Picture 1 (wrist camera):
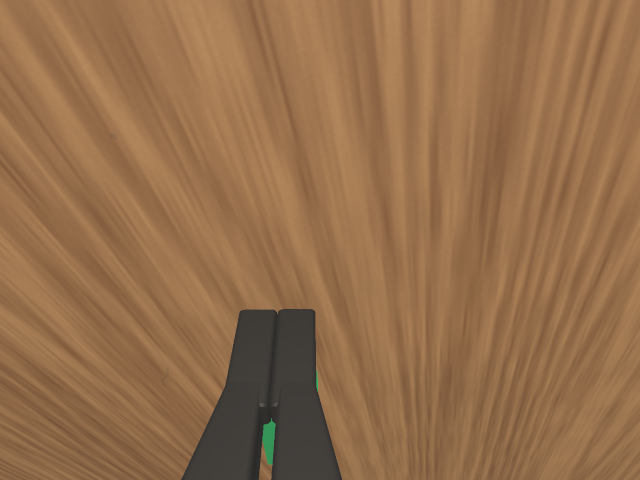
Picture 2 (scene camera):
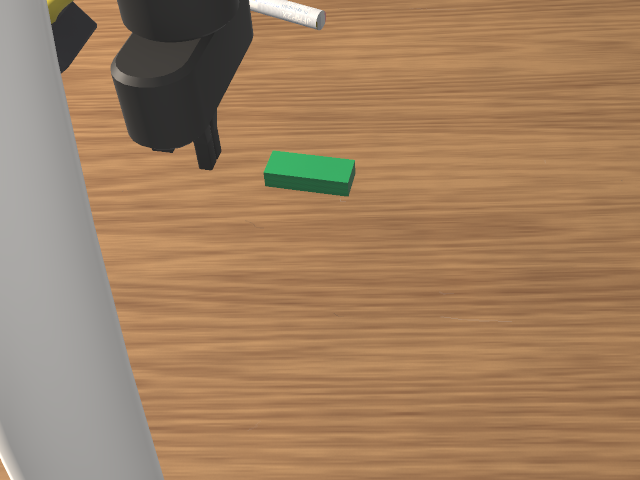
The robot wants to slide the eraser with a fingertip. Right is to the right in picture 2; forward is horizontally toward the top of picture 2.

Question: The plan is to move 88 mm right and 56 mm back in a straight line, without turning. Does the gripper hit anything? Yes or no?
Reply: Yes
